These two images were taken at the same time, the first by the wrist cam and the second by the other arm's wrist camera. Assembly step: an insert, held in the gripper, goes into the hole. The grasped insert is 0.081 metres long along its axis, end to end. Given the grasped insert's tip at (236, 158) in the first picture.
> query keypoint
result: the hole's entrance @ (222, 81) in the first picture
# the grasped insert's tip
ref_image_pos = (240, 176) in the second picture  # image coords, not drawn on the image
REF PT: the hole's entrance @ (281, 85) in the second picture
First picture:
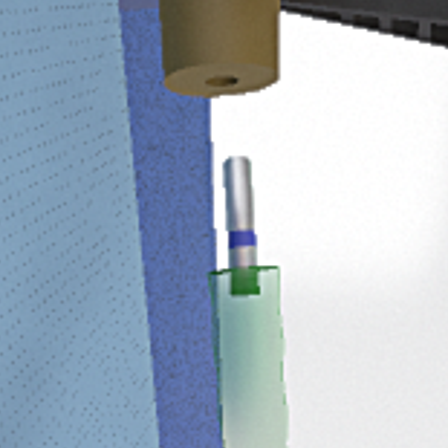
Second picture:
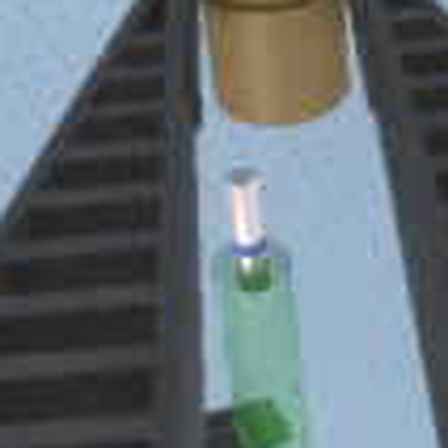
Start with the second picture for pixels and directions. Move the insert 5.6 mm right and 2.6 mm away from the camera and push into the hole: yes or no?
No. Tilt the insert's tail end 2 deg away from the camera, pivoting on its leading end. Then make that move, and slide it straight in.
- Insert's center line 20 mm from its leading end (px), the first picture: (247, 331)
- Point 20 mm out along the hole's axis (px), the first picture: (228, 256)
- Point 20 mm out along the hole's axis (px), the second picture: (297, 225)
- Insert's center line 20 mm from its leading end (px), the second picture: (257, 310)
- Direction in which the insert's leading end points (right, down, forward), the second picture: [-0.10, -0.85, -0.51]
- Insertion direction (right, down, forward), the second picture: [-0.11, -0.83, -0.54]
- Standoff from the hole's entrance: 9.5 mm
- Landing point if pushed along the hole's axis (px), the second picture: (230, 106)
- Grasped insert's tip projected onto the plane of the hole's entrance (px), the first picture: (233, 65)
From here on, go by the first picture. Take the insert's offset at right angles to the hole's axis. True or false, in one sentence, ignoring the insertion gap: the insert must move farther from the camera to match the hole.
True, it must move farther from the camera.
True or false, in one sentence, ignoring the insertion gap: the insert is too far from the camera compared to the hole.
False, it is not too far from the camera.
